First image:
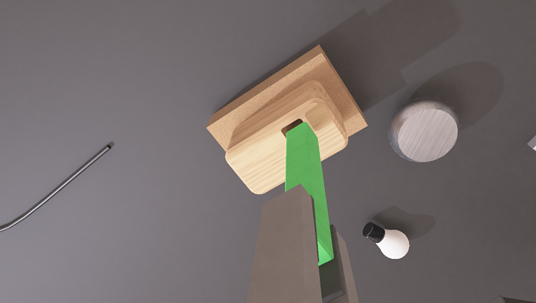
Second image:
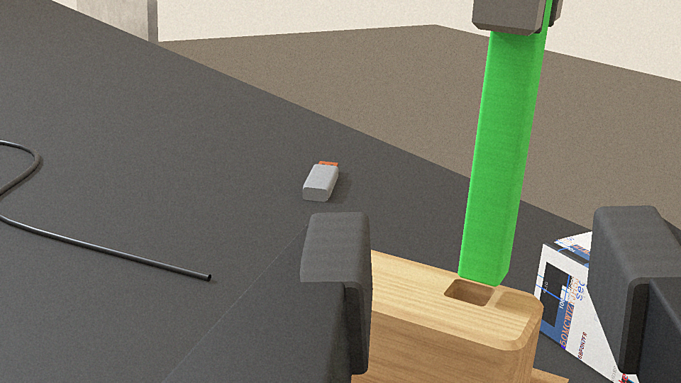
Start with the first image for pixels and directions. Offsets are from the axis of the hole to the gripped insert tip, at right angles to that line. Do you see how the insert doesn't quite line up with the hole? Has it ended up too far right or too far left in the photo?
It's ended up too far right.
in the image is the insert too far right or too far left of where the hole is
too far right
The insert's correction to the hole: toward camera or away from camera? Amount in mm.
Away from camera, 1.6 mm.
